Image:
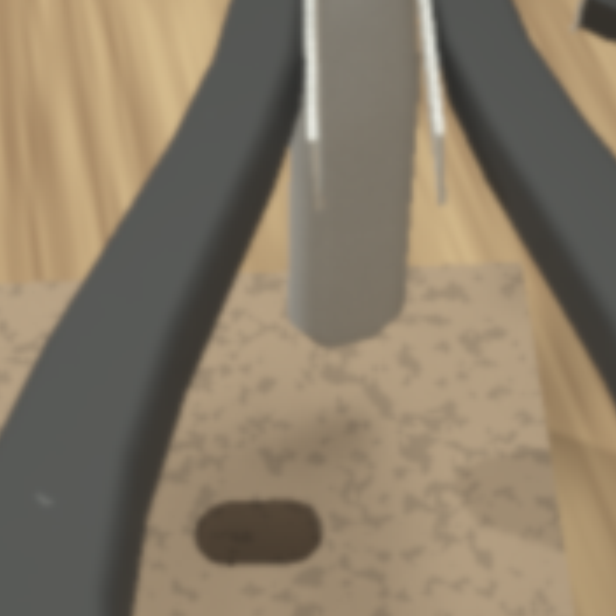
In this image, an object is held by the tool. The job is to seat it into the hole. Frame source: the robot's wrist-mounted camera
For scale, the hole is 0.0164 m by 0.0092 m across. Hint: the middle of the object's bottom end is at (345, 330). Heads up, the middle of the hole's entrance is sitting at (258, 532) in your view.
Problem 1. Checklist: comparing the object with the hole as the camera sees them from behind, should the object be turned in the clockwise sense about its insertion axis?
Yes

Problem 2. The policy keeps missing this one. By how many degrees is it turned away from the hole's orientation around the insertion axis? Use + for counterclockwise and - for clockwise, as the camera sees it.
19°

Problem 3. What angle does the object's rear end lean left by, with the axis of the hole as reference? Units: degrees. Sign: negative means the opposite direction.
-6

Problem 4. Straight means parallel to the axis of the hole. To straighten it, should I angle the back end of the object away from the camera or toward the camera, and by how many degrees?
Toward the camera, 5 degrees

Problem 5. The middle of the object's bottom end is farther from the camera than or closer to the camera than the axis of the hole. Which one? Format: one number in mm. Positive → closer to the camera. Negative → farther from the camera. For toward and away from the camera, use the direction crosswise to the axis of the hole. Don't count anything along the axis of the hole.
-14.6

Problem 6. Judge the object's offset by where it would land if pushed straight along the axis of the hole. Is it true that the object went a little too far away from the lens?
Yes

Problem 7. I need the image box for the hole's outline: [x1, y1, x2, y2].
[194, 499, 323, 566]

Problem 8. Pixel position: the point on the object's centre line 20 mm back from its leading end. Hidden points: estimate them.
(350, 208)

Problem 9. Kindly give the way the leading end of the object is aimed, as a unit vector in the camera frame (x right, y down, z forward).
[0.02, 0.85, 0.53]

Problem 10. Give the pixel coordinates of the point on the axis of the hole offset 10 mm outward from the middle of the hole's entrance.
(251, 484)

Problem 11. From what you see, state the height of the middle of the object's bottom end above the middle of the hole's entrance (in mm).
18.9

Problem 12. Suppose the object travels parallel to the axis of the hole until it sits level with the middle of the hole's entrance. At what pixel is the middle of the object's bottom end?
(353, 423)
